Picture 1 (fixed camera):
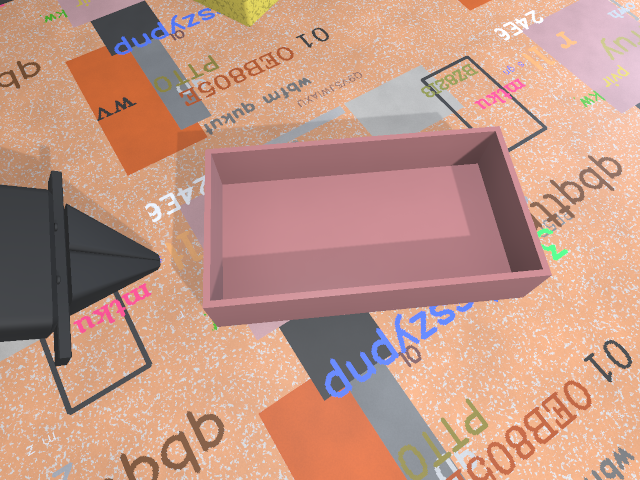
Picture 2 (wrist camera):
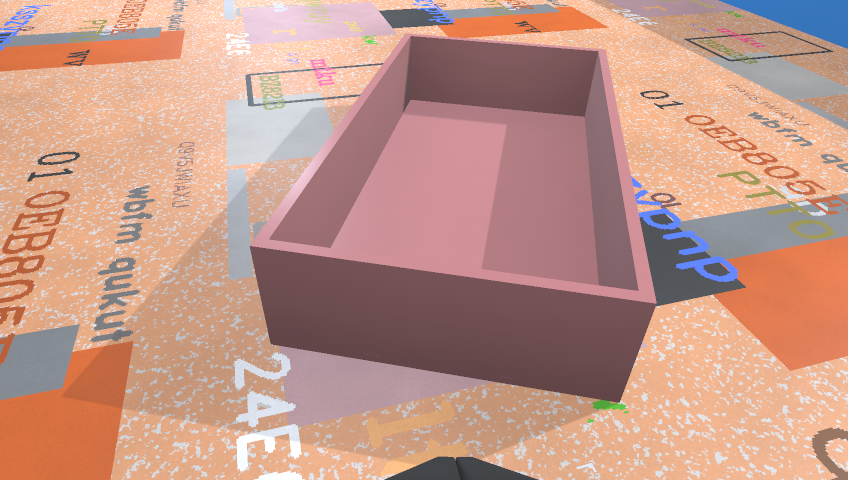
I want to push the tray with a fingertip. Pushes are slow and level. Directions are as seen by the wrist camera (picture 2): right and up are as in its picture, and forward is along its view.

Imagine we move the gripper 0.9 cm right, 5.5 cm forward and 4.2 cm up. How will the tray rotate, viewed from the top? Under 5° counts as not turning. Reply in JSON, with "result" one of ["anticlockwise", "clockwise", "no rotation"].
{"result": "no rotation"}

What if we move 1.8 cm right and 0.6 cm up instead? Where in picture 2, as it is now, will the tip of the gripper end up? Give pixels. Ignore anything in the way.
[527, 441]

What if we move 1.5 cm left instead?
[393, 466]
